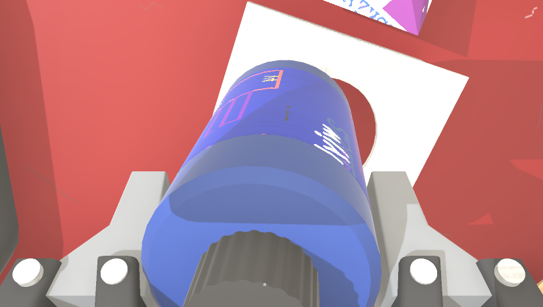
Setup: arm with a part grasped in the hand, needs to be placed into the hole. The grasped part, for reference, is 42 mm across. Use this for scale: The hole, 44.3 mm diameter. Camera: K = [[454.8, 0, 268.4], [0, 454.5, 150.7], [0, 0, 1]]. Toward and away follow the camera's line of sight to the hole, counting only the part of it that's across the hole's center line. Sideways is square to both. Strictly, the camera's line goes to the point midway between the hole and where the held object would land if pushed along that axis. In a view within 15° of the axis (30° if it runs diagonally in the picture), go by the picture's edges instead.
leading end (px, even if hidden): [285, 123]
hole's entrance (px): [314, 139]
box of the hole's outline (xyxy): [250, 77, 377, 195]
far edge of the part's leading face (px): [308, 171]
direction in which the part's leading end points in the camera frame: [0.10, -0.41, 0.91]
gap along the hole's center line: 5 mm
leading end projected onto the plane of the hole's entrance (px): [283, 117]
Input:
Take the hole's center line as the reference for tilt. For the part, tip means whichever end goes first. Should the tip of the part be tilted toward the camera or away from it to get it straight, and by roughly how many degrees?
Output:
Toward the camera, 6.1°
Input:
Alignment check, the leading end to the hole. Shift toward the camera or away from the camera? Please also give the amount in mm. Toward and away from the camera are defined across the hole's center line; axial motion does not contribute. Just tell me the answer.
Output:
away, 13 mm
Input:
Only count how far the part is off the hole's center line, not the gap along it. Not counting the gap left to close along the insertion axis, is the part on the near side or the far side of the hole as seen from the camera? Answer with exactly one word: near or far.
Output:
near
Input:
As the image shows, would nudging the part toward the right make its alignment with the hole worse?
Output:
No
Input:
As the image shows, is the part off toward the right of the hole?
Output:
No
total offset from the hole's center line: 14 mm
